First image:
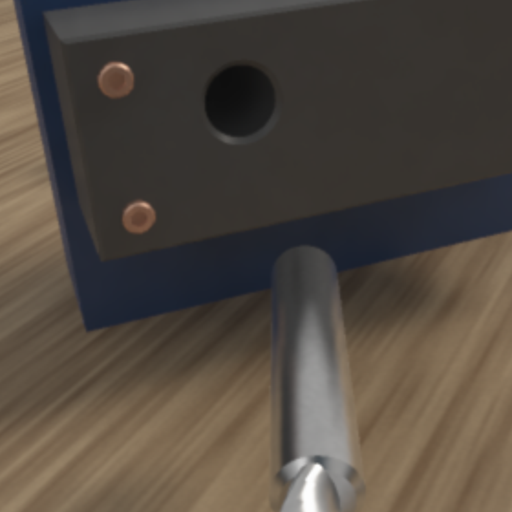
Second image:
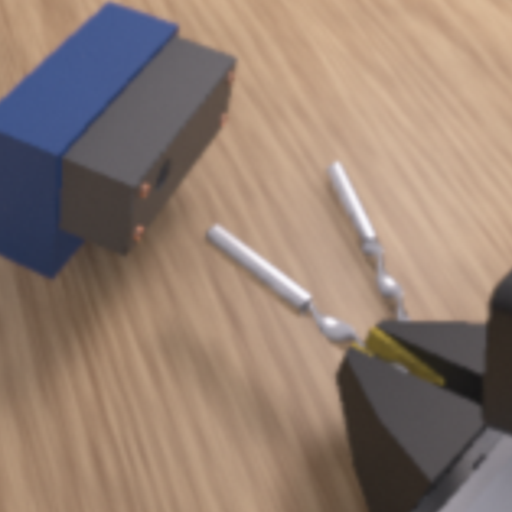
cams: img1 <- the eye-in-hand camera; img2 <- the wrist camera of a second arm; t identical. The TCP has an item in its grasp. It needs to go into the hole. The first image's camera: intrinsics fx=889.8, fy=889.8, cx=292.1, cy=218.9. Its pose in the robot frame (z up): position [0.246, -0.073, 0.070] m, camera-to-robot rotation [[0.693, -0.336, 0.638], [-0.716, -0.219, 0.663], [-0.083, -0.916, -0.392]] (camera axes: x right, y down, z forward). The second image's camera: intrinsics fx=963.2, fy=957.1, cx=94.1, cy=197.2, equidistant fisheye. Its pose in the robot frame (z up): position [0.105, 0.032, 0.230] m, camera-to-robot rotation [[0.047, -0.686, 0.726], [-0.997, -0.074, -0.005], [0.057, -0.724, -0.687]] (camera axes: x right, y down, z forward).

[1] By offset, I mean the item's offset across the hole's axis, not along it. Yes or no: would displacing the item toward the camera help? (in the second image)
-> Yes
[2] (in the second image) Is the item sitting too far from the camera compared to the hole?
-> Yes
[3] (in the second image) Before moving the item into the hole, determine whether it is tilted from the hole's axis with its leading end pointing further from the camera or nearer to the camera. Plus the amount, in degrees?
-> 13.3° further
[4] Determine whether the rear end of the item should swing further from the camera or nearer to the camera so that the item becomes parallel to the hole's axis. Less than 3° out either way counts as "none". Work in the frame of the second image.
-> further
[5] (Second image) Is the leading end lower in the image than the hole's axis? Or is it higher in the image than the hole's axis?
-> lower
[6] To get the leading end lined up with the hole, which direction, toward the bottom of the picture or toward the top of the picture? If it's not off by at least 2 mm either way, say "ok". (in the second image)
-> up
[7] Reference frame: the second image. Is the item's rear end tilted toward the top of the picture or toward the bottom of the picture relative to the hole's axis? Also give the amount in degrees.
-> 13.4° down
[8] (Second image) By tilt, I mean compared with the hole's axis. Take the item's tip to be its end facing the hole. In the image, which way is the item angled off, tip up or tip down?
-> Tip up
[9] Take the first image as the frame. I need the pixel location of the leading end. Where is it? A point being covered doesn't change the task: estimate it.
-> (304, 272)
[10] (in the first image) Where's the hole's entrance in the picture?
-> (242, 102)
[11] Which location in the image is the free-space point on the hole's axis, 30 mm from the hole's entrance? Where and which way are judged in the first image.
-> (329, 173)
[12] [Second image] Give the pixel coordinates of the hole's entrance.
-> (163, 174)
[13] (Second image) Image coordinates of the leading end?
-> (210, 233)
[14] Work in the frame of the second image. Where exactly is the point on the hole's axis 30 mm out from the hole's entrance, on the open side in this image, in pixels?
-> (255, 211)
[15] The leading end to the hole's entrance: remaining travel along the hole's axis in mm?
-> 18 mm
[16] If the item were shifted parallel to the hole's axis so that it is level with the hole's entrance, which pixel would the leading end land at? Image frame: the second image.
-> (158, 212)
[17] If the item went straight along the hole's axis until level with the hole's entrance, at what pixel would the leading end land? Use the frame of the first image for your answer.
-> (258, 220)
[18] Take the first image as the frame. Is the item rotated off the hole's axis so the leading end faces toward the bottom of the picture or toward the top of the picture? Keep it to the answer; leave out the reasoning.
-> up
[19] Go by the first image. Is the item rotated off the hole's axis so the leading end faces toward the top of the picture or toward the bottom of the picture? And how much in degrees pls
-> 2.1° up
